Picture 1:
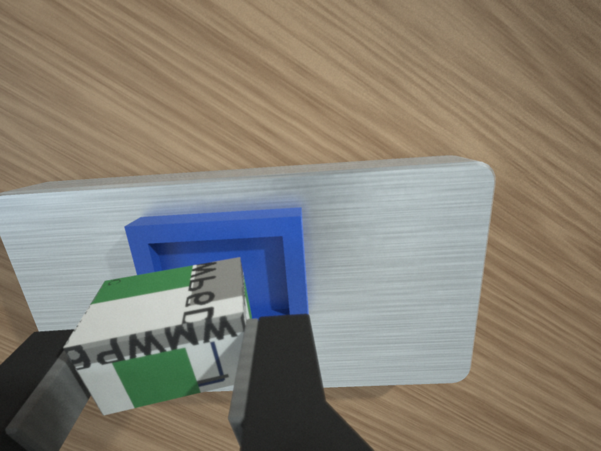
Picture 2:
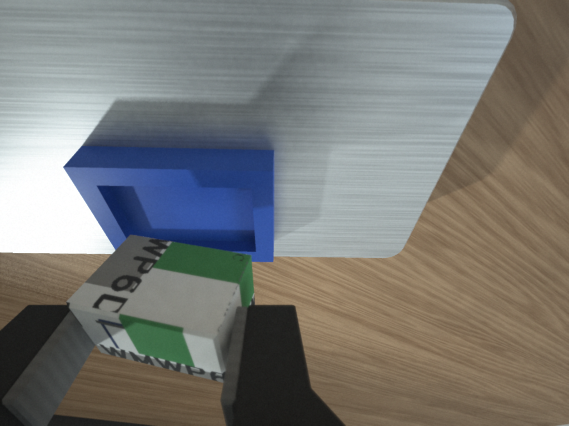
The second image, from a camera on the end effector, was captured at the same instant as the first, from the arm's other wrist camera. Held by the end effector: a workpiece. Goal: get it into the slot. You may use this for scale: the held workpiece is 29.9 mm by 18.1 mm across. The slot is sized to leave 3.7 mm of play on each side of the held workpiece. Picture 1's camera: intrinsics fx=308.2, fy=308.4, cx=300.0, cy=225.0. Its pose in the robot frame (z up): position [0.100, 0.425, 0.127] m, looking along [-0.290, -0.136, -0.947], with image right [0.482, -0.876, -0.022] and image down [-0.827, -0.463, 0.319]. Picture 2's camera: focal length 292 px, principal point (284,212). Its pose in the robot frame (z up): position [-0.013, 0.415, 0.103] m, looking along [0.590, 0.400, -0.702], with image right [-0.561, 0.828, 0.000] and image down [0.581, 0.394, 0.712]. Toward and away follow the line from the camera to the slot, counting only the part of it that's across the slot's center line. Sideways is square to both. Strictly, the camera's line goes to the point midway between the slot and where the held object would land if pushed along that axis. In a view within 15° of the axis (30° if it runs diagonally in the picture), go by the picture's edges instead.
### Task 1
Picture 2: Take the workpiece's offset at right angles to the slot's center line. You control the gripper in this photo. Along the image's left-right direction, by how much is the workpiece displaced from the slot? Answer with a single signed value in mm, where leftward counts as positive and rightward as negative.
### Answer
-5.9 mm

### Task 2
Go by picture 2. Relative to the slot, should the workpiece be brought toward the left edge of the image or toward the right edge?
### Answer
It should be brought toward the left edge.

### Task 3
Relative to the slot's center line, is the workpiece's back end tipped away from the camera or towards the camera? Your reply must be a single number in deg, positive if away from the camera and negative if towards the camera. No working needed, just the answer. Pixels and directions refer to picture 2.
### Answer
-3

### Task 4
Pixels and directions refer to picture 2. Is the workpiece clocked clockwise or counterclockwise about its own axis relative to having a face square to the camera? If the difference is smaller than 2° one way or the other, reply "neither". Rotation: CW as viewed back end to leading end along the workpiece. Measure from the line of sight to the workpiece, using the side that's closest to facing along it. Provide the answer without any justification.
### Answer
Counterclockwise

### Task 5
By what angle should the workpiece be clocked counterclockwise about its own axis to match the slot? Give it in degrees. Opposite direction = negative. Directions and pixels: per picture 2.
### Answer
-1

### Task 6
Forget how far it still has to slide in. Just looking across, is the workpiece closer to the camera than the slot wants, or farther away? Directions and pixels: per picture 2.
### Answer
farther away

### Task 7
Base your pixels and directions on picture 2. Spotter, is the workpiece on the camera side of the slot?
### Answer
No

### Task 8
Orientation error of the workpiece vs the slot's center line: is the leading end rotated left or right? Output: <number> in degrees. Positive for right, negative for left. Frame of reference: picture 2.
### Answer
+14

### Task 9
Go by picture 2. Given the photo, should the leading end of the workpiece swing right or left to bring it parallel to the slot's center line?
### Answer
Left

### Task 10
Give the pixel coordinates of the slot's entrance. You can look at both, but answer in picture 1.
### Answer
(221,281)

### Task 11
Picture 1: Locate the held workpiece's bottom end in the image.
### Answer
(184,297)

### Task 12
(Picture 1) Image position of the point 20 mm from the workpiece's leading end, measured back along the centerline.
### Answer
(170,365)

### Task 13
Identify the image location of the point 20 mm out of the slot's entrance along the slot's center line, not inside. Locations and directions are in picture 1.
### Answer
(197,325)

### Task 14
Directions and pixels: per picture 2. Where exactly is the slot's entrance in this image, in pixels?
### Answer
(185,222)

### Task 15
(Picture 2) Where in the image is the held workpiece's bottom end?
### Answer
(196,269)

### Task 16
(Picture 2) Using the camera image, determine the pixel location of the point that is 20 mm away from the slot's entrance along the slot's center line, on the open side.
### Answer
(164,287)

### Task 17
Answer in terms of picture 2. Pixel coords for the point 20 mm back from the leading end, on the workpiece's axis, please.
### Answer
(151,344)

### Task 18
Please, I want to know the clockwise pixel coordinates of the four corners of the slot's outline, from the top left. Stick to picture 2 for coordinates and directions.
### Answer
(96,185), (251,188), (256,251), (132,249)

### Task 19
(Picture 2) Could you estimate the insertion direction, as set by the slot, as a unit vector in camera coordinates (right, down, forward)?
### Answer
[0.00, -0.71, 0.70]

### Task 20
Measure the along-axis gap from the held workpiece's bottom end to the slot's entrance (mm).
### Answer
13.0 mm

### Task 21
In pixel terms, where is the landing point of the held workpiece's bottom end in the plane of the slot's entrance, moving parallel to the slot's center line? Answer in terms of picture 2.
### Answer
(206,229)

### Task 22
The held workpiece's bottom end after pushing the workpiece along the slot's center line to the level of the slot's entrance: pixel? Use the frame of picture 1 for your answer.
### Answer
(201,273)
